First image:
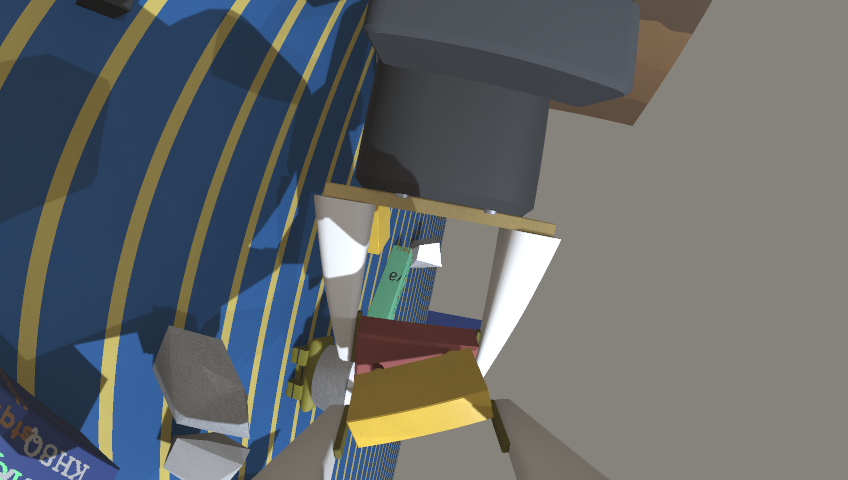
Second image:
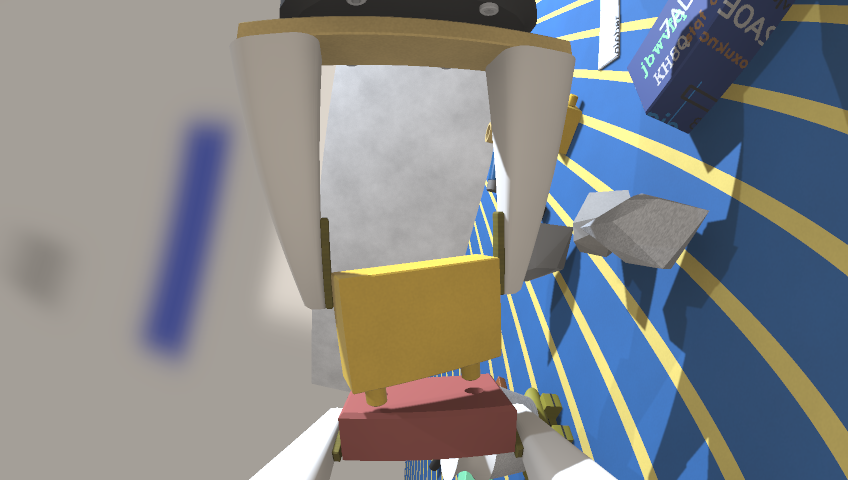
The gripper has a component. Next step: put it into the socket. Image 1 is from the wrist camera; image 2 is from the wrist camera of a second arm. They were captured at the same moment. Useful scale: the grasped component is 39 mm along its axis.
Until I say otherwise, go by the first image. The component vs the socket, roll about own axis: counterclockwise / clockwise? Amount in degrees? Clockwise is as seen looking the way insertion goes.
Counterclockwise, 22 degrees
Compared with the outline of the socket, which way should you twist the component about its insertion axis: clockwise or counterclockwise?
Twist it clockwise.
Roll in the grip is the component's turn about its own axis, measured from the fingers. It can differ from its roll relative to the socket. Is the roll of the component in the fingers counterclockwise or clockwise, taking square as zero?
Counterclockwise
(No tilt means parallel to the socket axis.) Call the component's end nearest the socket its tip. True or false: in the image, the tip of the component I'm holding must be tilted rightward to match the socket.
True
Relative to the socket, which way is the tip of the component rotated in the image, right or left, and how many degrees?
Left, 3 degrees
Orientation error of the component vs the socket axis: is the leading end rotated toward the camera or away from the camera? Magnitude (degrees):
Away, 8 degrees
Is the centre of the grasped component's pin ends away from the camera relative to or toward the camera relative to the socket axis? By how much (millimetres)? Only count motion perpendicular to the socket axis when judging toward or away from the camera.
Toward, 7.6 mm
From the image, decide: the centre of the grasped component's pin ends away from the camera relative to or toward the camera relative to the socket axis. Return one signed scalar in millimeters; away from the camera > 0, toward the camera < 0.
-7.6
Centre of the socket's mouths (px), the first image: [412, 373]
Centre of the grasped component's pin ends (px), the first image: [415, 365]
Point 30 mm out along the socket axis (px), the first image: [411, 421]
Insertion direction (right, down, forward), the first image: [-0.01, -0.30, 0.95]
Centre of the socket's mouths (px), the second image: [426, 393]
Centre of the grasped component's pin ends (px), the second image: [426, 390]
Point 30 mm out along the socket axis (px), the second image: [423, 304]
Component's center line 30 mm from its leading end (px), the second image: [419, 296]
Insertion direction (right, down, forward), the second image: [0.03, 1.00, -0.06]
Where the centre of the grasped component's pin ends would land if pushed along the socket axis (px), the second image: [426, 401]
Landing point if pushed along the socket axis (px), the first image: [415, 359]
